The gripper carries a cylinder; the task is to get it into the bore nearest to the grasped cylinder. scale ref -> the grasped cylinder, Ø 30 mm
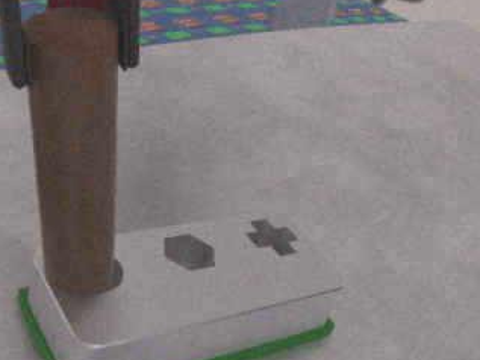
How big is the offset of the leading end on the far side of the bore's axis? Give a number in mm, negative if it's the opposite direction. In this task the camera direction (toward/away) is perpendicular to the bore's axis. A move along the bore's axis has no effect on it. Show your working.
Leading end at (78, 268), bore at (89, 269)
Gap along the axis ≈ 3.2 mm
Pushed straight in, it lands at (78, 273)
Its miss has a component of 6.3 px nearer to the camera
Scale that way ≈ 1.49 px/mm
Offset = 6.3 / 1.49 = 4.2 mm
Answer: -4.2

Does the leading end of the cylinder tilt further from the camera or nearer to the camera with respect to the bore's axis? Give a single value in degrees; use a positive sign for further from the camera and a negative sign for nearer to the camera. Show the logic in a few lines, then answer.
If it were straight, the cylinder would be seen about 50° from end-on
It's seen about 41° from end-on
Its upper end leans 50 - 41 = 9° nearer to the camera, so its leading end points further from the camera
Answer: 9

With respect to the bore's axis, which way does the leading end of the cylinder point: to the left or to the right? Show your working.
Leading end at (78, 268)
50 mm back along its center line: (76, 179)
If it were straight, that would be at (95, 169)
The difference has a component of 16.9 px to the left
At about 2.65 px/mm, that's 16.9 / 2.65 = 6.4 mm
Its upper end leans asin(6.4 / 50) = 7° that way, so its leading end points to the right
Answer: Right
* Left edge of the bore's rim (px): (55, 263)
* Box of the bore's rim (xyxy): [54, 247, 123, 293]
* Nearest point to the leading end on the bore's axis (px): (90, 263)
